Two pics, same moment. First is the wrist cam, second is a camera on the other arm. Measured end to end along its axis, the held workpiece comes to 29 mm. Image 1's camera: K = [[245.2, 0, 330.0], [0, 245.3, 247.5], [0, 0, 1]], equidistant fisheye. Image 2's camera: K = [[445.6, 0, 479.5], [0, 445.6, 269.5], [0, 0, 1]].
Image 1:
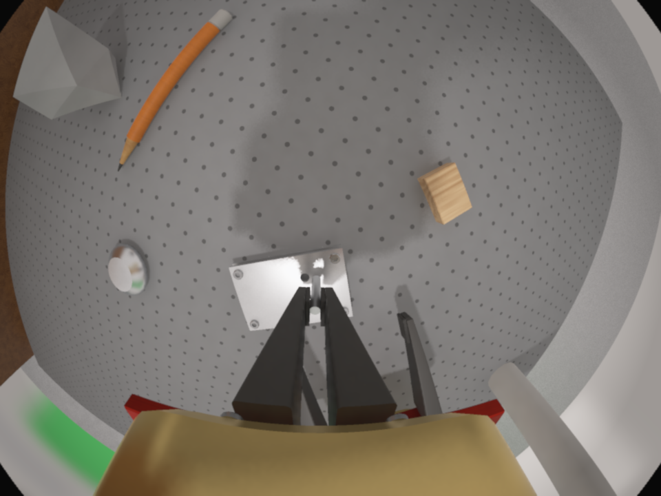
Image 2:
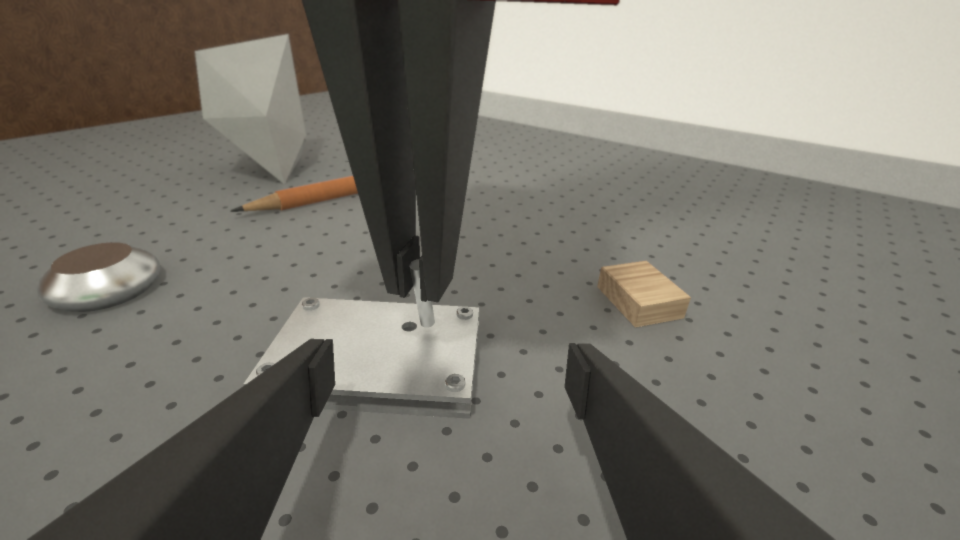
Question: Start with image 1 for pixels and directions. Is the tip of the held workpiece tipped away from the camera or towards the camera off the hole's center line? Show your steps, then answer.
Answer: If it were straight, the held workpiece would be seen about 23° from end-on
It's seen about 35° from end-on
Its back end leans 35 - 23 = 12° away from the camera, so its tip points towards the camera
Final answer: Towards
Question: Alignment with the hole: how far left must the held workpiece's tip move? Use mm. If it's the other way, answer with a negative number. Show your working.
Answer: Tip at (316, 279), hole at (304, 277)
Gap along the axis ≈ 3.4 mm
Pushed straight in, it lands at (316, 277)
Its miss has a component of 11.7 px right
Scale that way ≈ 1.59 px/mm
Offset = 11.7 / 1.59 = 7.4 mm
Final answer: +7.4
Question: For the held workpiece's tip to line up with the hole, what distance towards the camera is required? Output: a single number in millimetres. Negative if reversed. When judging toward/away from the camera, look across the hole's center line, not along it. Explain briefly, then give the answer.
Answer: Image 1: tip at (316, 279), hole at (304, 277)
Image 2: tip at (427, 322), hole at (409, 326)
Let g be the gap along the axis, d the offset away from image 1's camera, and s the offset to the right in image 1
s ≈ 7.4 mm
In image 1 it looks 0.0 mm out along the axis: 0.39 g + 0.92 d - 0.06 s = 0.0
In image 2 it looks 1.1 mm out along the axis: 0.78 g - 0.55 d - 0.29 s = 1.1
Solving: g = 3.5 mm, d = -1.0 mm
Final answer: -1.0
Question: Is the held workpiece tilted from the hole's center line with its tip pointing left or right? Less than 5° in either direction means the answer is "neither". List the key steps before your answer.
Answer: Tip at (316, 279)
20 mm back along its center line: (315, 299)
If it were straight, that would be at (316, 293)
The difference has a component of 0.2 px left
At about 1.83 px/mm, that's 0.2 / 1.83 = 0.1 mm
Its back end leans asin(0.1 / 20) = 0° that way
Final answer: neither
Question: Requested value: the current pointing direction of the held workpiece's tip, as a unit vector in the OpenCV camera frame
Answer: [-0.02, -0.46, 0.89]
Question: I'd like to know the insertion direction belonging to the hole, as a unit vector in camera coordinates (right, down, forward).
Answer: [-0.05, -0.27, 0.96]
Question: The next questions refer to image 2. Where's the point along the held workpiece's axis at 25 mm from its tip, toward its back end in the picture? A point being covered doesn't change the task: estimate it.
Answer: (419, 273)
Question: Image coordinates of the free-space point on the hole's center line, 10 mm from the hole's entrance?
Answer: (407, 305)
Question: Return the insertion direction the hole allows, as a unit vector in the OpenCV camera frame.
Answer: [-0.03, 0.85, 0.52]
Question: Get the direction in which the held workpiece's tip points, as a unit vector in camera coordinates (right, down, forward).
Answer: [0.04, 0.74, 0.67]
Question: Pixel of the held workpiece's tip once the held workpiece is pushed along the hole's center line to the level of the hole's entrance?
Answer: (427, 329)
